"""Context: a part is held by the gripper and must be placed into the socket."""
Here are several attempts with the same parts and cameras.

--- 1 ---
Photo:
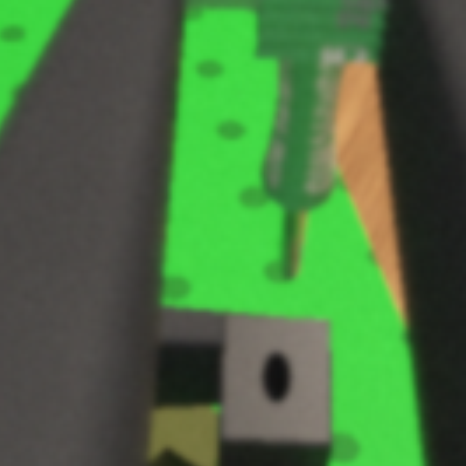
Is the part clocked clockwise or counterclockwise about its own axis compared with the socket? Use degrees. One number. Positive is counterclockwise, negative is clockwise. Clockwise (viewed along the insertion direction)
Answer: 0
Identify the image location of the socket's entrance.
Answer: [276, 376]
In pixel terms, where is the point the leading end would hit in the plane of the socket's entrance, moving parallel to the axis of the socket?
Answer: [276, 376]

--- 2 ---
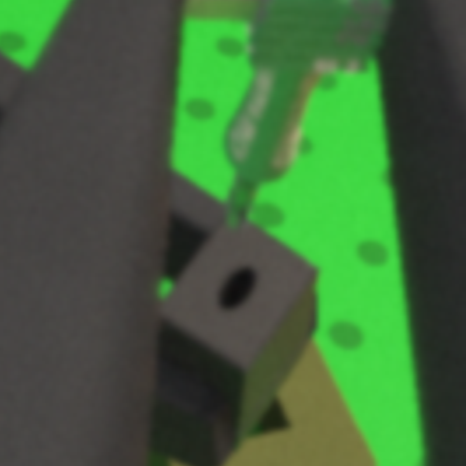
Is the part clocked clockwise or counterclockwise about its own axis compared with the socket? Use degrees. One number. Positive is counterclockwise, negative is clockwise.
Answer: 36
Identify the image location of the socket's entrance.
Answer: [237, 288]
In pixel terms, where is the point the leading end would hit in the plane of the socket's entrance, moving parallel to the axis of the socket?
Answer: [228, 292]

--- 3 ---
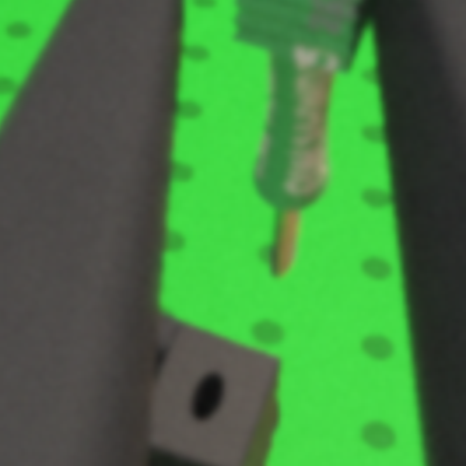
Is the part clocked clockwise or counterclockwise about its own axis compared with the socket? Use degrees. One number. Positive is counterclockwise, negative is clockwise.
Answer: 0
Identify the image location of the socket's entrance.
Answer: [207, 396]
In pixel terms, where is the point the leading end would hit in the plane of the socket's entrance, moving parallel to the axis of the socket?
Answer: [270, 384]

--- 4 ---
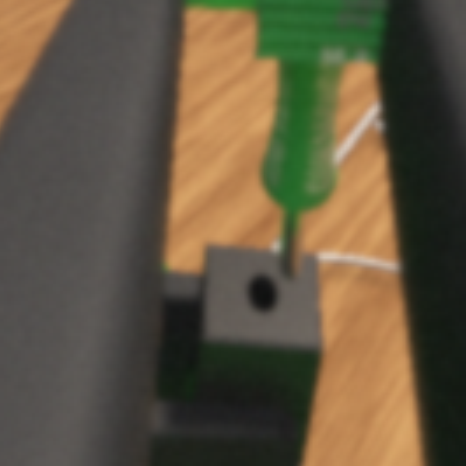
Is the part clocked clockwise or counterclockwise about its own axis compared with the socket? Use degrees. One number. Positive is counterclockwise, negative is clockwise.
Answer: 0
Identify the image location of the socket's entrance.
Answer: [262, 292]
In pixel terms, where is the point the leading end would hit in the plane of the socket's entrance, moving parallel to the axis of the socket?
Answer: [278, 329]
